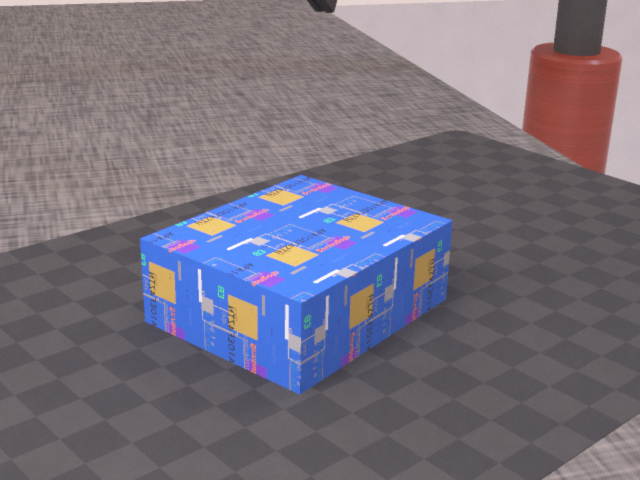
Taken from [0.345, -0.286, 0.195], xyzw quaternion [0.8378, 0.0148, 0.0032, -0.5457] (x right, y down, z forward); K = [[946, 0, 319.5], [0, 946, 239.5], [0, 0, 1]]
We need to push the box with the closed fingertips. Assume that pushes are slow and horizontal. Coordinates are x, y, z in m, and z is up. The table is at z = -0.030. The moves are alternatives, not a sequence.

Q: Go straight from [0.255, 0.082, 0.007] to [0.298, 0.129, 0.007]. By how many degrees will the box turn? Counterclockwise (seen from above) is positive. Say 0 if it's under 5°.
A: -16

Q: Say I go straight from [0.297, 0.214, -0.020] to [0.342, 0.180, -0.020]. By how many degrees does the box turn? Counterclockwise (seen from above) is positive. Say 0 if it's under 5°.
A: -20

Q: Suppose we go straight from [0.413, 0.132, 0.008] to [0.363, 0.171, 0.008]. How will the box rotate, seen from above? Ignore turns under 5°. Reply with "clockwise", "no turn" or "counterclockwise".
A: counterclockwise

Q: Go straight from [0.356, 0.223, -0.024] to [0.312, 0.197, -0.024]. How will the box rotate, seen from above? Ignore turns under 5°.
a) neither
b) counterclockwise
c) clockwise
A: b

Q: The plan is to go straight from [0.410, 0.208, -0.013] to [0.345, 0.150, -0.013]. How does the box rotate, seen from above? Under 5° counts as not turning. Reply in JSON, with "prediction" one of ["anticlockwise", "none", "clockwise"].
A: {"prediction": "none"}
